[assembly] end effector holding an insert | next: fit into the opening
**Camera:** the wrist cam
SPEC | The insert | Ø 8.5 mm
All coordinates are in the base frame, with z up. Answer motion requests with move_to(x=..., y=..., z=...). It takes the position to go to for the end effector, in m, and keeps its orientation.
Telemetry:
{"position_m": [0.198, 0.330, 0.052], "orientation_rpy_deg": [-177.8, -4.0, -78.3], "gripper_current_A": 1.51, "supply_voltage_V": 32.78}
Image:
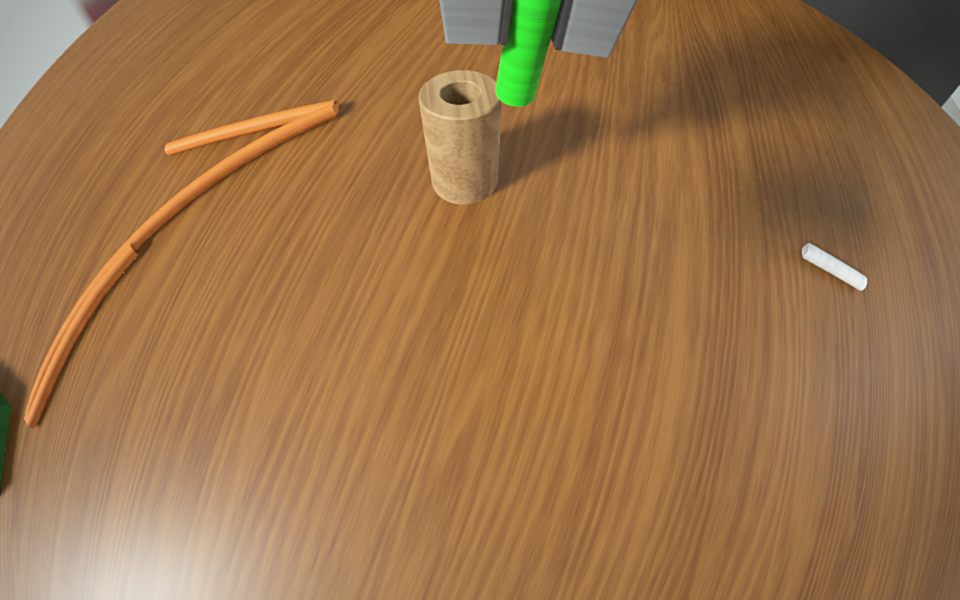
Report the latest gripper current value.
1.51 A
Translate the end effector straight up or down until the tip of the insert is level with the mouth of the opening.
move_to(x=0.198, y=0.330, z=0.048)
